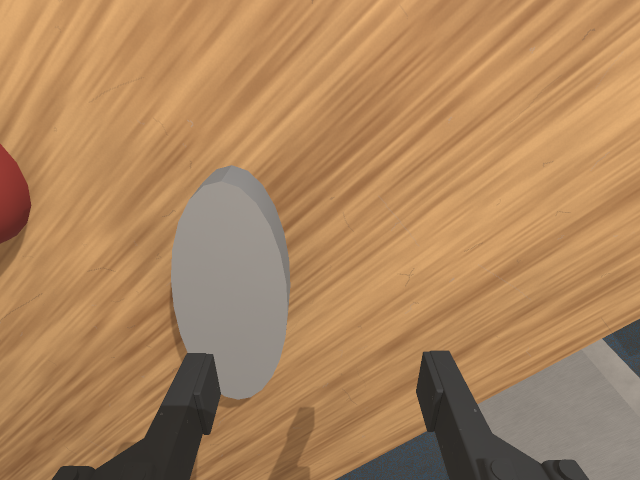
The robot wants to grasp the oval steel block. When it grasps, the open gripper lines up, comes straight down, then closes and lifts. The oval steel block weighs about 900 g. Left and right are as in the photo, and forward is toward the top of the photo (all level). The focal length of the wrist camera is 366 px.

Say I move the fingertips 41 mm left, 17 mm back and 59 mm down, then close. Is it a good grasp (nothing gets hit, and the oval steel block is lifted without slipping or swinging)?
Yes

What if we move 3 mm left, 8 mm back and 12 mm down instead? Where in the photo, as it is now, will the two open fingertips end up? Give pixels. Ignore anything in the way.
[221, 362] and [400, 360]

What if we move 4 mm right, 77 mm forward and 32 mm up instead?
[129, 186] and [562, 183]
